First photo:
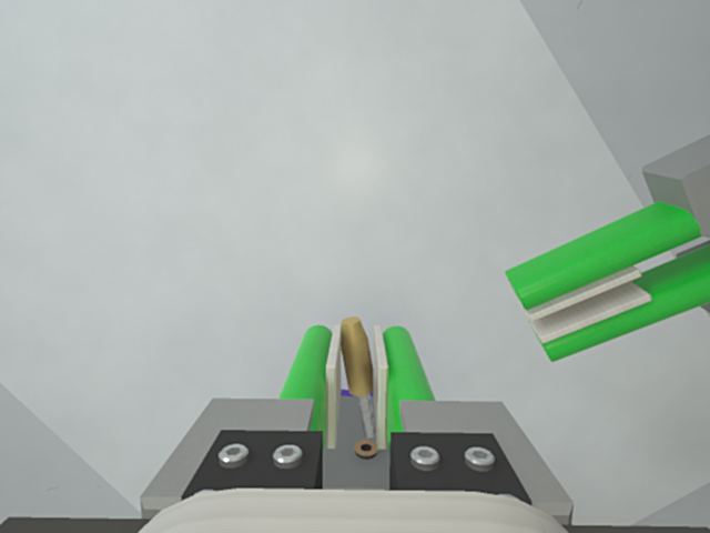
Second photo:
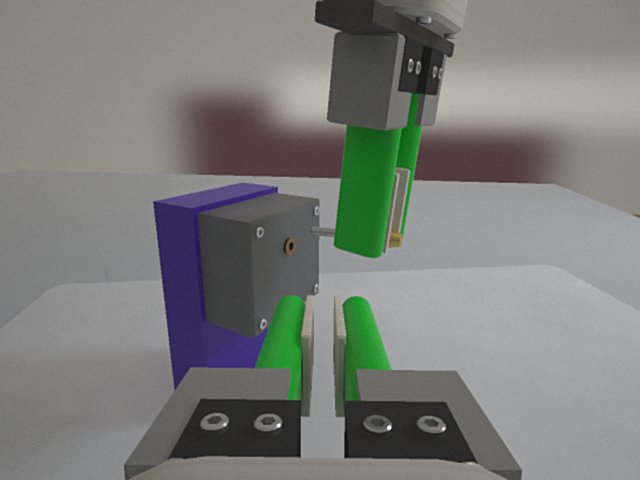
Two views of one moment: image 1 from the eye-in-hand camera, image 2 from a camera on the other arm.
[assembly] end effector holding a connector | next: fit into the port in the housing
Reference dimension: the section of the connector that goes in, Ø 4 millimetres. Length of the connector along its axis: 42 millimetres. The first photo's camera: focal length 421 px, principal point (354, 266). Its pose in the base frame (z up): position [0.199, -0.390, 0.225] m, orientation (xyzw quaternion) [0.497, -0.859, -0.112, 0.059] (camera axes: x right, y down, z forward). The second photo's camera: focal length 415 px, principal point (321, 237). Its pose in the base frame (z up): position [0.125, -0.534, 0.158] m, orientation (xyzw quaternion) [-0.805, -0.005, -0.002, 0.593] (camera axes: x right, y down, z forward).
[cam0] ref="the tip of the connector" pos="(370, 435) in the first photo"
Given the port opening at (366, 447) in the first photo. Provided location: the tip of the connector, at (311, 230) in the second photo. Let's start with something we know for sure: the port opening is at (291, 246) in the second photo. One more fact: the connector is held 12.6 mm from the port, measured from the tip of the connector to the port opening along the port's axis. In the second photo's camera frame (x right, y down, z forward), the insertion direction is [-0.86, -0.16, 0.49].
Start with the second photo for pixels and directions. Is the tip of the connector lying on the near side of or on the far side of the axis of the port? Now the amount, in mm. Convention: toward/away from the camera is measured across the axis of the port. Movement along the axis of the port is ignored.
Near side, 4.6 mm

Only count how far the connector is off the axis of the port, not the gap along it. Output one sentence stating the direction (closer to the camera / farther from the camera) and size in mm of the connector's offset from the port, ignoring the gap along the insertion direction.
The connector is 4.6 mm closer to the camera.

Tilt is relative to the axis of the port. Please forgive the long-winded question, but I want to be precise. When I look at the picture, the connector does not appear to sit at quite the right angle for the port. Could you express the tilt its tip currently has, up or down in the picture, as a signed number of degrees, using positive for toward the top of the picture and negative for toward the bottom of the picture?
-4°

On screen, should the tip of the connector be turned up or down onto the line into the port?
up

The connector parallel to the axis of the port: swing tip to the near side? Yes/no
No

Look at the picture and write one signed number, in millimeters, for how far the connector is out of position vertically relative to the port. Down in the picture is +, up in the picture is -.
-9.2 mm

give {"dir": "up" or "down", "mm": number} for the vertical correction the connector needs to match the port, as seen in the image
{"dir": "down", "mm": 9.2}
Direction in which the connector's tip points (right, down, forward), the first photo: [0.16, 0.95, 0.26]
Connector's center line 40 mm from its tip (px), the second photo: (397, 239)
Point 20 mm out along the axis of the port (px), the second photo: (326, 253)
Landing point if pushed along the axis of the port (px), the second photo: (289, 226)
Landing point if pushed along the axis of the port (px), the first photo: (369, 467)
